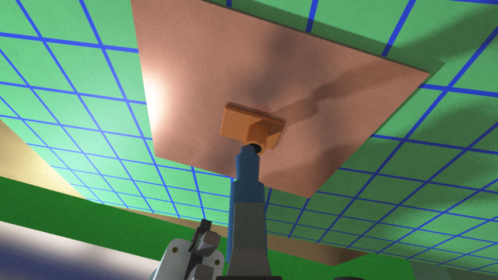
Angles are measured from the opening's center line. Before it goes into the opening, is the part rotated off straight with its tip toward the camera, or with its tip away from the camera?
It's rotated with its tip toward the camera.

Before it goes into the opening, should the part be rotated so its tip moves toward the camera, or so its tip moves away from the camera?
It should be rotated so its tip moves away from the camera.

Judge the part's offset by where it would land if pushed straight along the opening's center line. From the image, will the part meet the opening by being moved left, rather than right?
No

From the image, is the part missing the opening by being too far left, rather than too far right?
Yes

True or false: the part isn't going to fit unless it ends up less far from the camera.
False

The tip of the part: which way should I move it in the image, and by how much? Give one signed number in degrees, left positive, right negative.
-10°
